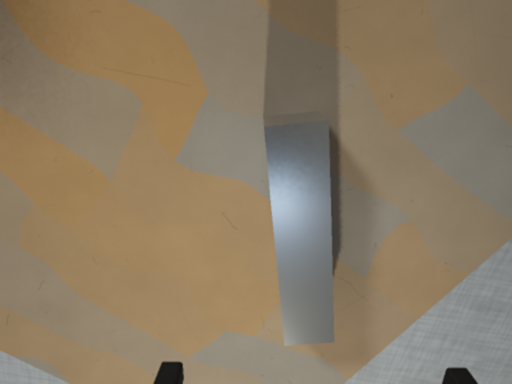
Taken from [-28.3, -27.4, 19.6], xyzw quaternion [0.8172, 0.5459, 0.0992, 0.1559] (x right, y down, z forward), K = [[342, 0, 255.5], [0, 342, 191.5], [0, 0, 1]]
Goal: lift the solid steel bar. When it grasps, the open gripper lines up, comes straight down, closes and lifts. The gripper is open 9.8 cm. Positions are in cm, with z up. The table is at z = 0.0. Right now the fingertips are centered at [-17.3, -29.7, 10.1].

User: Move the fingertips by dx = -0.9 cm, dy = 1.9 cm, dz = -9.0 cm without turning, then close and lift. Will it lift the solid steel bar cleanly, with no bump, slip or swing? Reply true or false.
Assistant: true
